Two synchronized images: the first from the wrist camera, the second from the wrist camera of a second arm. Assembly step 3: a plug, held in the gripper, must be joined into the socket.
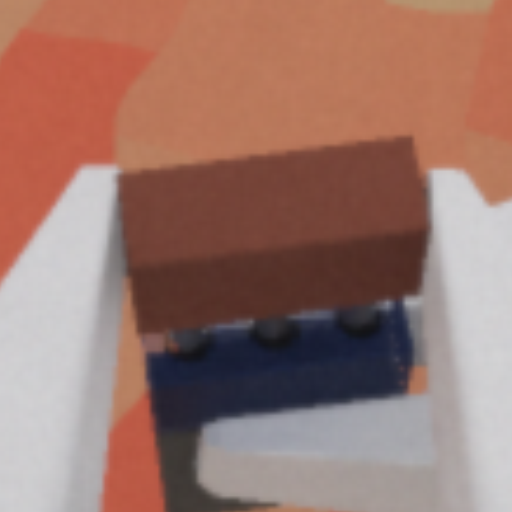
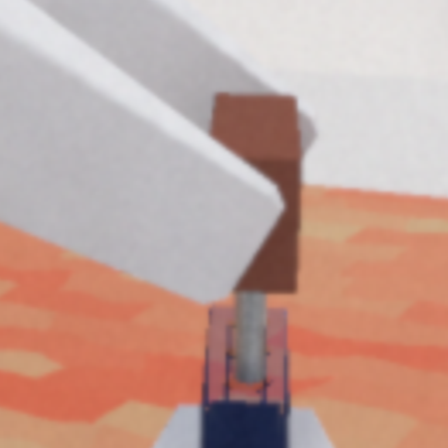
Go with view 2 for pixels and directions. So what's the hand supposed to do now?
It's lined up and straight, so push it straight in.
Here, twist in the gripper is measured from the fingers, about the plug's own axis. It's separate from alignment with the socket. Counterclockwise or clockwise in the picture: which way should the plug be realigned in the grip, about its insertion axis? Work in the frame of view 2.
clockwise
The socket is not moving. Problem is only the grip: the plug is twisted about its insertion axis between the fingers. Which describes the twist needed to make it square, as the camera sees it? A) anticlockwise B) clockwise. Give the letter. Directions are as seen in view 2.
B
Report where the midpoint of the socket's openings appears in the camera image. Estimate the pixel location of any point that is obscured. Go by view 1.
x=275, y=325
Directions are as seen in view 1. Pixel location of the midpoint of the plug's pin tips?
x=272, y=322
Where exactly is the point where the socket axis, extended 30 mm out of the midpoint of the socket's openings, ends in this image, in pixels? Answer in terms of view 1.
x=276, y=171
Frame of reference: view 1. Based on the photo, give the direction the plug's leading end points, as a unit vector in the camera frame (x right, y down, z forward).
[-0.03, 0.49, 0.87]
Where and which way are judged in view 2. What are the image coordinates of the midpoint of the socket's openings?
x=247, y=348
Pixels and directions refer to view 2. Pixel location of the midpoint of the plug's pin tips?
x=249, y=346
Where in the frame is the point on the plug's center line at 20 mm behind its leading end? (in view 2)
x=254, y=167
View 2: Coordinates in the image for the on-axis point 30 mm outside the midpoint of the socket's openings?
x=254, y=71
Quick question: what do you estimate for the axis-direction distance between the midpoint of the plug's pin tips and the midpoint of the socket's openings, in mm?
0 mm
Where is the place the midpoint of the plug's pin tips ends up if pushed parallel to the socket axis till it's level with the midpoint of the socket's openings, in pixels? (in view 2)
x=249, y=348
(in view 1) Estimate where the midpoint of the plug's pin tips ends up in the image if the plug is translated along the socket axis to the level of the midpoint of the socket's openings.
x=272, y=323
